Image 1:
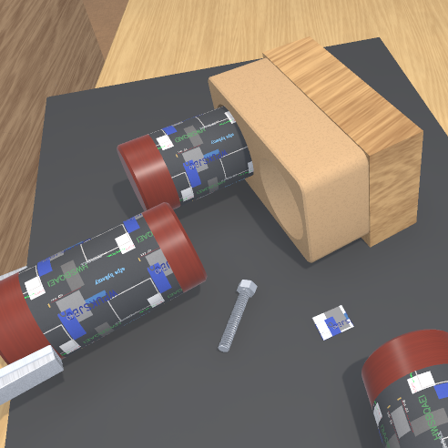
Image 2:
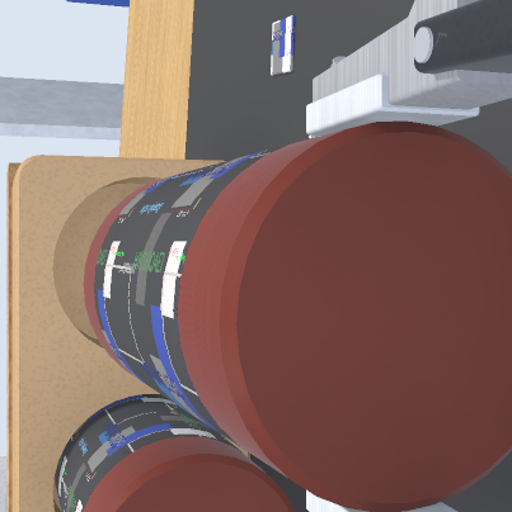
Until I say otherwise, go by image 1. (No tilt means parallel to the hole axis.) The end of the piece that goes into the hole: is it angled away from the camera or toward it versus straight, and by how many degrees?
Toward the camera, 3°
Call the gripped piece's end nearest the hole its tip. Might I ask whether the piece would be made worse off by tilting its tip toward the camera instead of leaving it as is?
Yes
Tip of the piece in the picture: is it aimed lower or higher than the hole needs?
higher
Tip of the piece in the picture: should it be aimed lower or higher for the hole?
lower
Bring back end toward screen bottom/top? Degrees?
Toward screen top, 3°
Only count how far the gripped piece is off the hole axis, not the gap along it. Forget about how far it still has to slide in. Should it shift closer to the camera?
Yes
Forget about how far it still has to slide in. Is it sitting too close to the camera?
No
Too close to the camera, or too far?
Too far.
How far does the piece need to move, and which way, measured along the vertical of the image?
1 mm toward the bottom
